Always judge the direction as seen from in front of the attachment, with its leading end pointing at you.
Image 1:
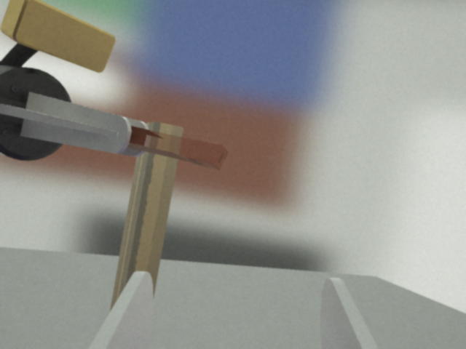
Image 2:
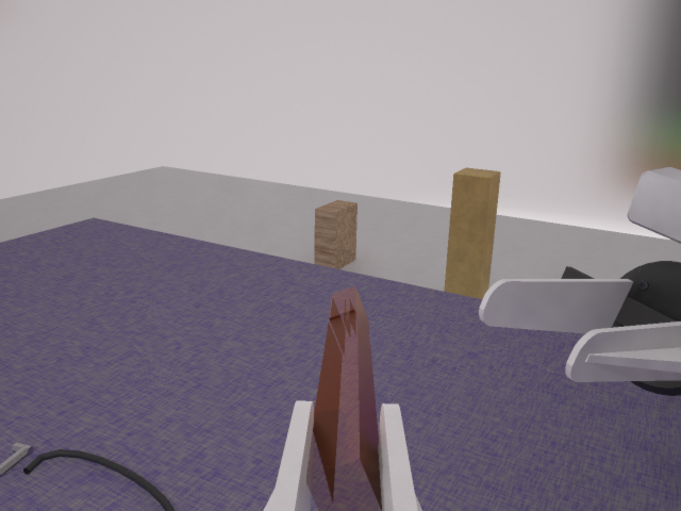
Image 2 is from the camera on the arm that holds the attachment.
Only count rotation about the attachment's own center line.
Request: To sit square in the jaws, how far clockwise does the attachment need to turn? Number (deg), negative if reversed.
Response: -22
